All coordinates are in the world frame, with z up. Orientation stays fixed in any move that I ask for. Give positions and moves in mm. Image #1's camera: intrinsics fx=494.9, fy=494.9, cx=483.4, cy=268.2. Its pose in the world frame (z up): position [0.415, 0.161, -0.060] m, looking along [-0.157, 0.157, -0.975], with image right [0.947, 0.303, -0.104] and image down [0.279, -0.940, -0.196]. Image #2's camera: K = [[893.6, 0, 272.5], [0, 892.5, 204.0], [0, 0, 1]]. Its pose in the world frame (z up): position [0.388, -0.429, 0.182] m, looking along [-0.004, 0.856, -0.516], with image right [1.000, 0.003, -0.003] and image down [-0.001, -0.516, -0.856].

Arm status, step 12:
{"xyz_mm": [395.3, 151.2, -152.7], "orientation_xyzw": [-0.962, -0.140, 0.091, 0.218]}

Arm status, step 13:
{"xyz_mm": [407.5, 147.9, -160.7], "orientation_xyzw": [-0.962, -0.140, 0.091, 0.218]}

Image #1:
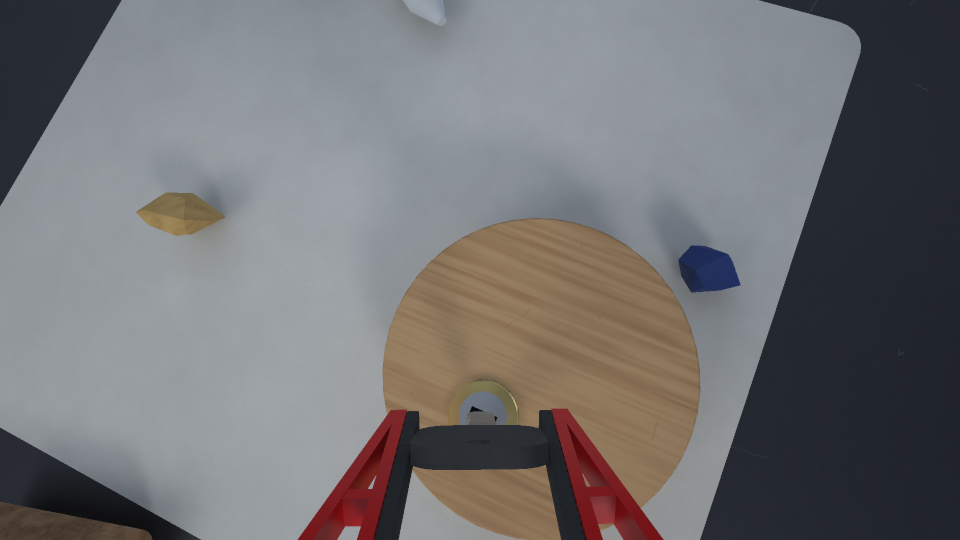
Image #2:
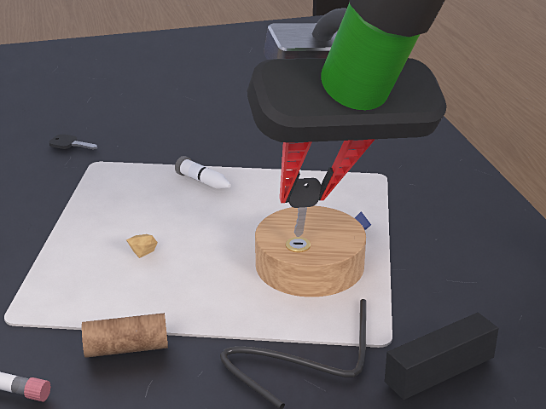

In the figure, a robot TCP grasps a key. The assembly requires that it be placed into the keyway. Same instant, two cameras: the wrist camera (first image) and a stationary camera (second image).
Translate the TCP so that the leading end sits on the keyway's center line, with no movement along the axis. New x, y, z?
[407.9, 147.3, -160.7]
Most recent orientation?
[-0.962, -0.140, 0.091, 0.218]
